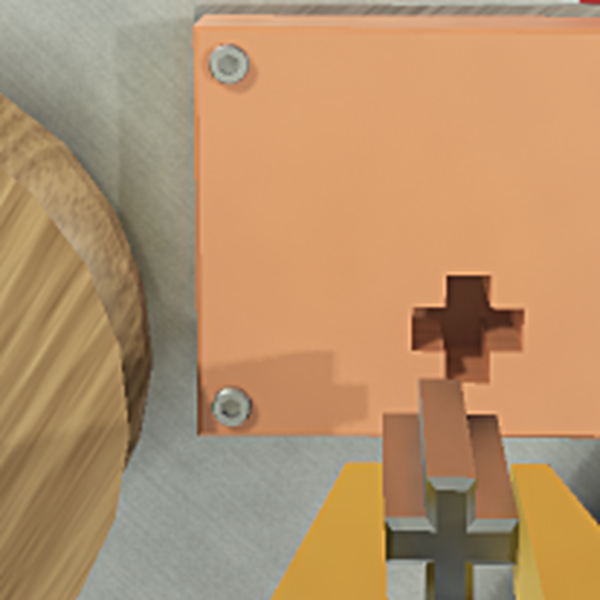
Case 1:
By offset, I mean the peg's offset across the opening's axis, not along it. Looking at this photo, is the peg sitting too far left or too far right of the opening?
It's sitting too far left.

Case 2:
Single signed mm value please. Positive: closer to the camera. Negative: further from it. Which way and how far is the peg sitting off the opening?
-7

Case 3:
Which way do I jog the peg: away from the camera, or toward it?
toward
